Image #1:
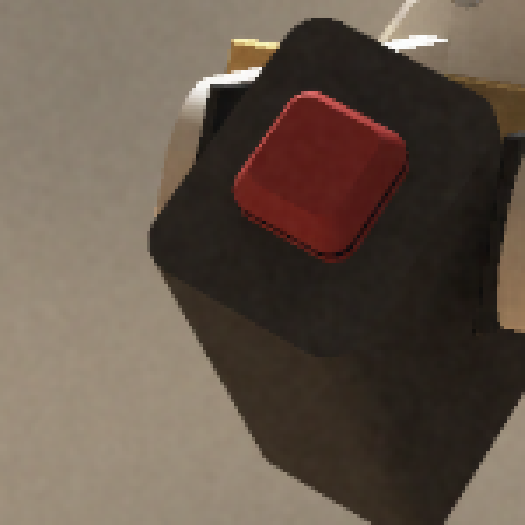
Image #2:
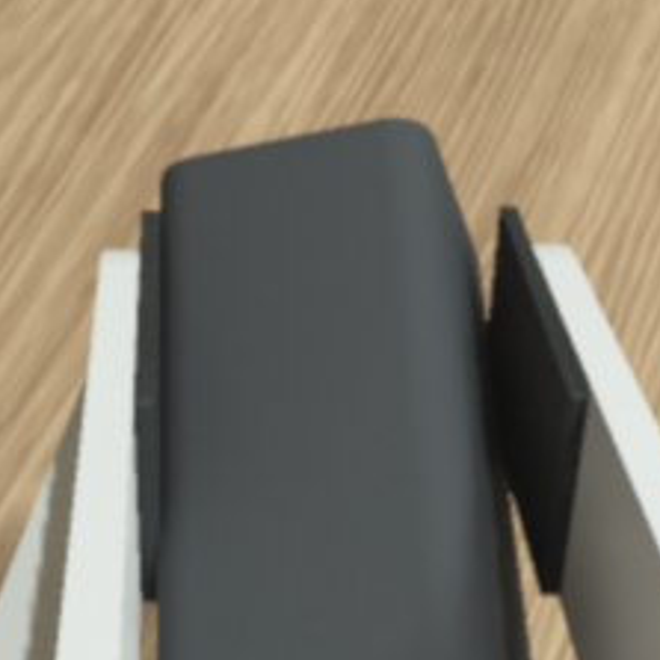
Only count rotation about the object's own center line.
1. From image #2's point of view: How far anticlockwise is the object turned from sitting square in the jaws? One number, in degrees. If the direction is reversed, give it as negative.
19
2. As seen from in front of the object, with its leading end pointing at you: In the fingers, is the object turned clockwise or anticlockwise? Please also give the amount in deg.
clockwise, 19 degrees
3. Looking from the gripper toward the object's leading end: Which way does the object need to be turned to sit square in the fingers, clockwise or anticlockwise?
clockwise
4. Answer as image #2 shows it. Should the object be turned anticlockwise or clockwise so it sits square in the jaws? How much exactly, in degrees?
clockwise, 19 degrees
